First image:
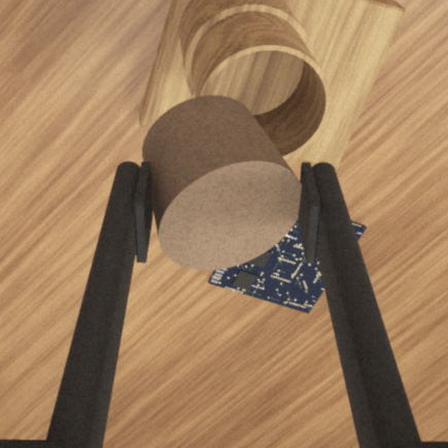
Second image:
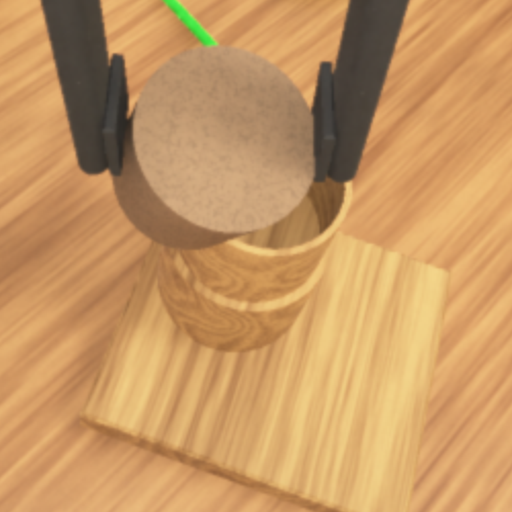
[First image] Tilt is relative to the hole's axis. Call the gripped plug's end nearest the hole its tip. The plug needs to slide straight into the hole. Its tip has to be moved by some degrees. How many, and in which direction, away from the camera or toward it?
14 degrees, away from the camera.
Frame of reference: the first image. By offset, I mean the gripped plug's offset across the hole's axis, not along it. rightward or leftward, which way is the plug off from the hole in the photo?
leftward
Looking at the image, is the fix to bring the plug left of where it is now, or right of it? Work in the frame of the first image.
The fix is to bring it right.
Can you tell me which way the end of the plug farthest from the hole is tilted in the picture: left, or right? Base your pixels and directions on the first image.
Right
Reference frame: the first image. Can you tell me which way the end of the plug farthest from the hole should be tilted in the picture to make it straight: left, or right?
Left
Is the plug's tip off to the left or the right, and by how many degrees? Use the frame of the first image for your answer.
The left, 9°
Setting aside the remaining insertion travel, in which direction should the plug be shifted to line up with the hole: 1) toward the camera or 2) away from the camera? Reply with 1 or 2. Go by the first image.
1
